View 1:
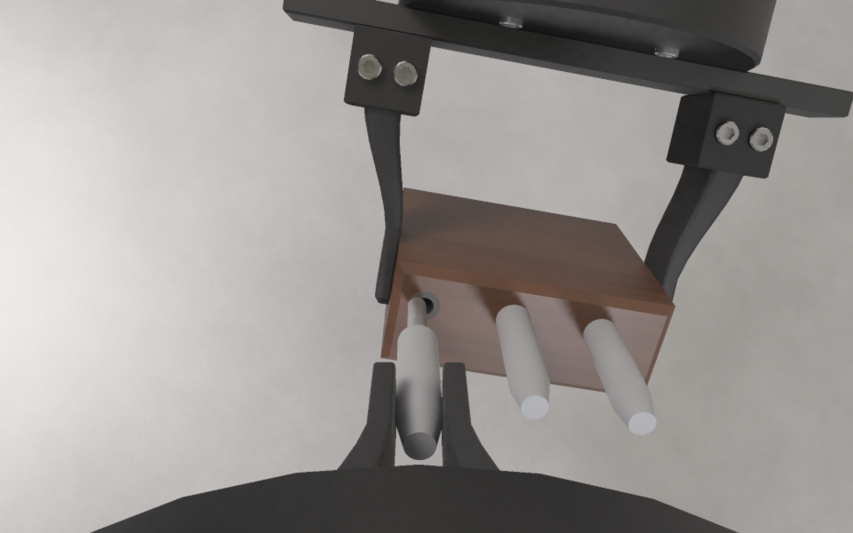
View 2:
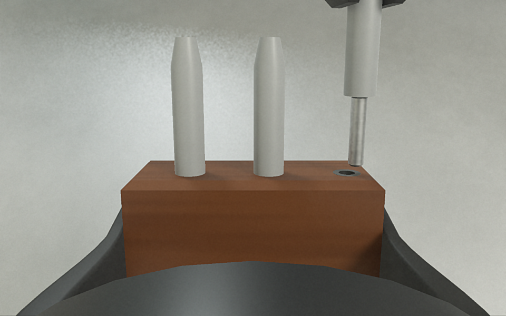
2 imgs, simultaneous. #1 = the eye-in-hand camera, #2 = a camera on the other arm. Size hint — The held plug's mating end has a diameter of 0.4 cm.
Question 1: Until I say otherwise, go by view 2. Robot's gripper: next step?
Tilt the held plug's rear end 2.2 degrees further from the camera, pivoting on its tip. Move the held plug 2 mm to the left and 1 mm further from the camera. Then push it straight in.
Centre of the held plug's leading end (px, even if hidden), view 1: (416, 304)
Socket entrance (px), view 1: (424, 306)
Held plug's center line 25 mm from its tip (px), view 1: (417, 360)
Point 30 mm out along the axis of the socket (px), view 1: (424, 378)
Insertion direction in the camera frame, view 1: [-0.01, -0.40, 0.92]
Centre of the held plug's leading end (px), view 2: (355, 165)
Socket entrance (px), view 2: (346, 172)
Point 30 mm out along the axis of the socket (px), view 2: (352, 54)
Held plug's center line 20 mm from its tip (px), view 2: (360, 86)
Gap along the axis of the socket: 2 mm
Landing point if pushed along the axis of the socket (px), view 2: (355, 174)
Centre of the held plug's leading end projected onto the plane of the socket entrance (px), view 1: (416, 300)
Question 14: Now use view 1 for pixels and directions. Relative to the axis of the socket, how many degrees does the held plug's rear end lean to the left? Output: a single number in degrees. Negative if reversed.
-0.9
